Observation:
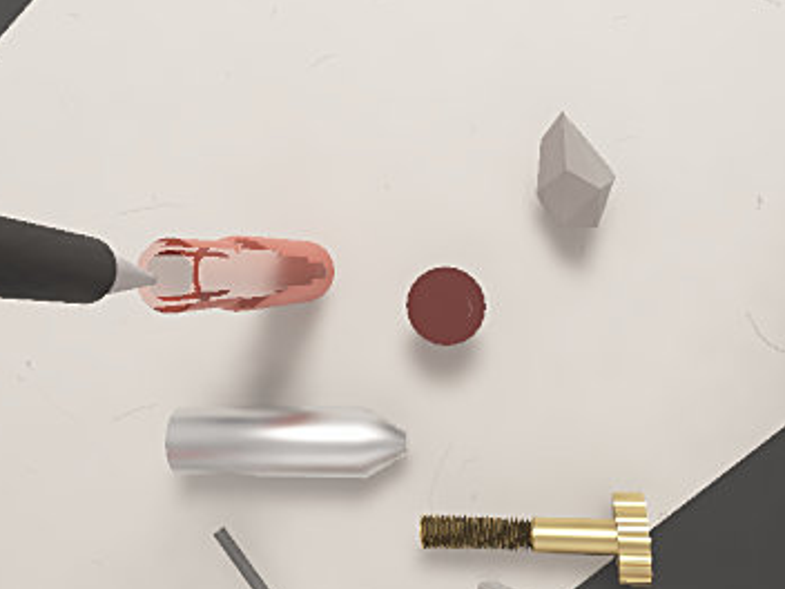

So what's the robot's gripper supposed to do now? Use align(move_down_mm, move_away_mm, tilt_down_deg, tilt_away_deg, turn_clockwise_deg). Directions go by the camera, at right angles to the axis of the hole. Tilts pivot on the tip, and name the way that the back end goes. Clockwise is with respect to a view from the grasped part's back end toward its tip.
align(-1.0, 1.1, 5, 2, 0)
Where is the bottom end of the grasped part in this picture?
(153, 280)
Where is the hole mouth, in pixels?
(168, 275)
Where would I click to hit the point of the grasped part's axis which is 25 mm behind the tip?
(103, 272)
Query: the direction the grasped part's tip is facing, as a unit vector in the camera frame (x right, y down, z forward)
[0.26, 0.10, 0.96]
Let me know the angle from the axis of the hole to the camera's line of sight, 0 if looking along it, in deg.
25
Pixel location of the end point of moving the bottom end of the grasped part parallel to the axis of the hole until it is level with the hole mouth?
(173, 279)
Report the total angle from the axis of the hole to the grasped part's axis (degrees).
5
